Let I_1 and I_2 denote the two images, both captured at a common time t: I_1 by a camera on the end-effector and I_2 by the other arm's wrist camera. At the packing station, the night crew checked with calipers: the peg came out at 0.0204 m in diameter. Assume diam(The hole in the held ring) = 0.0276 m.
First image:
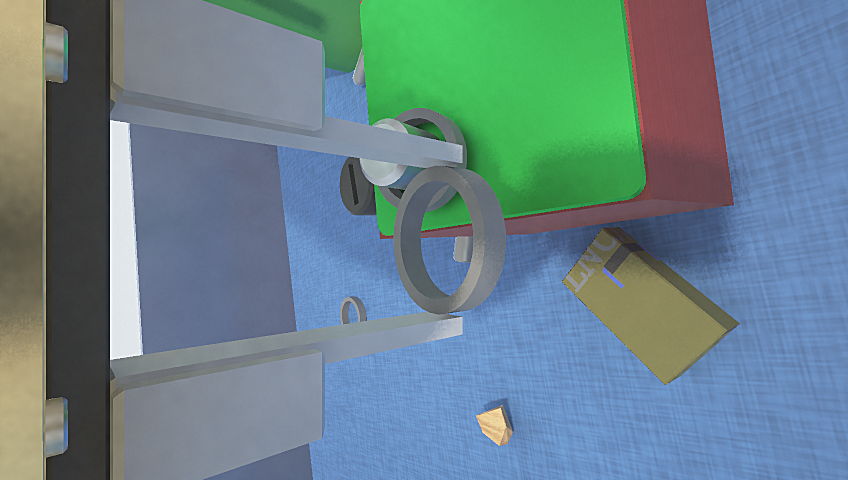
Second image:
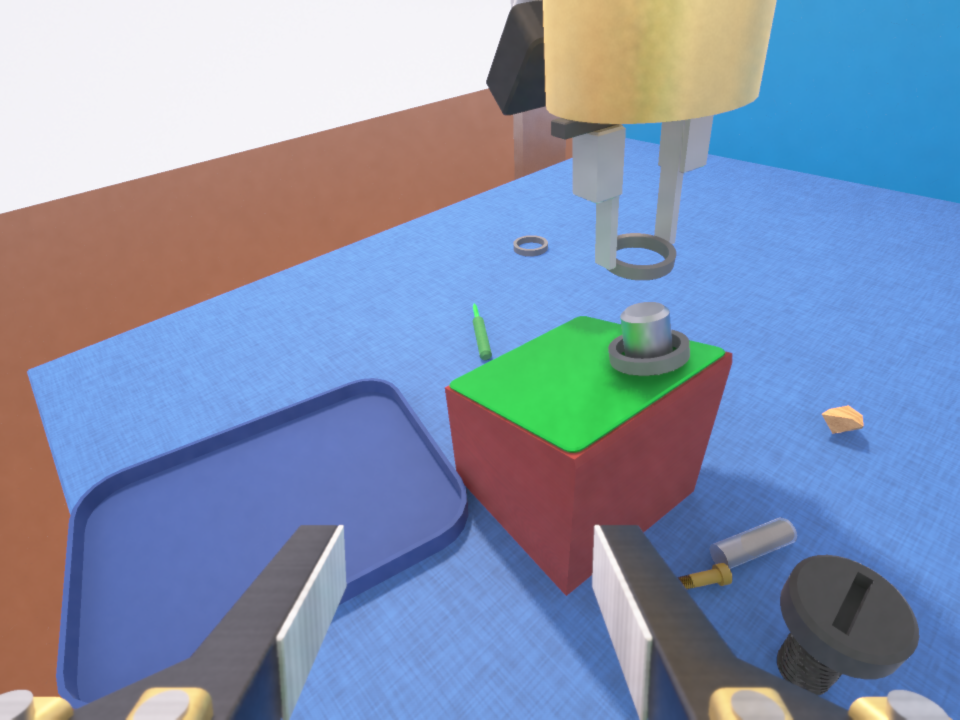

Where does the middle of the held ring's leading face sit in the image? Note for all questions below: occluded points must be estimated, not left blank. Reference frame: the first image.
(454, 239)

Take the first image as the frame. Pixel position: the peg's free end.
(379, 151)

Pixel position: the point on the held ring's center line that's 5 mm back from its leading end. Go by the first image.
(437, 240)

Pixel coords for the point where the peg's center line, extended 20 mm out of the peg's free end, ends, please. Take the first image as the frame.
(329, 138)

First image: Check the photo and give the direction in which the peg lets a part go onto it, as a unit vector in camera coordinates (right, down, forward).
[0.57, 0.00, 0.82]

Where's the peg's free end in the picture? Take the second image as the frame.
(644, 309)

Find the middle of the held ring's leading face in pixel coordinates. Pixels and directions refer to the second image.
(637, 261)

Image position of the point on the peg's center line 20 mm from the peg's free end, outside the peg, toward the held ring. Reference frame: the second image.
(639, 264)

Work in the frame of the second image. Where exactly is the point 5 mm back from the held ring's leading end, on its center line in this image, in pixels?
(638, 252)

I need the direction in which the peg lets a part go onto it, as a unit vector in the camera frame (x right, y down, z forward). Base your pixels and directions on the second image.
[0.22, 0.88, 0.41]

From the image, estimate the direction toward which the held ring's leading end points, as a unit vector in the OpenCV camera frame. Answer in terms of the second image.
[0.06, 0.75, 0.66]

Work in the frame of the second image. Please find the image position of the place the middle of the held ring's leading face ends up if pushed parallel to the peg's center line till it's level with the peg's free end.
(639, 278)

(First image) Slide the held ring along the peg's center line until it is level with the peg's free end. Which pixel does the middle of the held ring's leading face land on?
(471, 239)

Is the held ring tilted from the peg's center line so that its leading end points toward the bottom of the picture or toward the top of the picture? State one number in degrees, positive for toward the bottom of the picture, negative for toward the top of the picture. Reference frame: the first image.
-4.0

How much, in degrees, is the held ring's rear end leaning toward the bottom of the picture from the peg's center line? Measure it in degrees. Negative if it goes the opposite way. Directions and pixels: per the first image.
+4.0

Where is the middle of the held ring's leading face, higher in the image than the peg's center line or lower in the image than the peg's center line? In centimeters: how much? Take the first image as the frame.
lower, 2.01 cm

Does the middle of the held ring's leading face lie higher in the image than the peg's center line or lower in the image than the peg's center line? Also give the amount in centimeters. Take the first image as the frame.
lower, 2.01 cm

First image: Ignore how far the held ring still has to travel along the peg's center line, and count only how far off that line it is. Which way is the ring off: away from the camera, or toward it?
toward

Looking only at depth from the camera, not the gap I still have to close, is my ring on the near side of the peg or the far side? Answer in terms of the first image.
It's on the near side.

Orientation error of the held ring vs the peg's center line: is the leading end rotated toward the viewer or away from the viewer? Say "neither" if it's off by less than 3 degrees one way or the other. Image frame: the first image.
toward

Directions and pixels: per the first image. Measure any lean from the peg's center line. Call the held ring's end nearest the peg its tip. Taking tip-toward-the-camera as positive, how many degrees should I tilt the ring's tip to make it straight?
-18.5 degrees

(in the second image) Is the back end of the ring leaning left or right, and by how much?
Right, 12.8°

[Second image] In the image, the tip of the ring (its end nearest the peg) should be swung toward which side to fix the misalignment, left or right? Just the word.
right
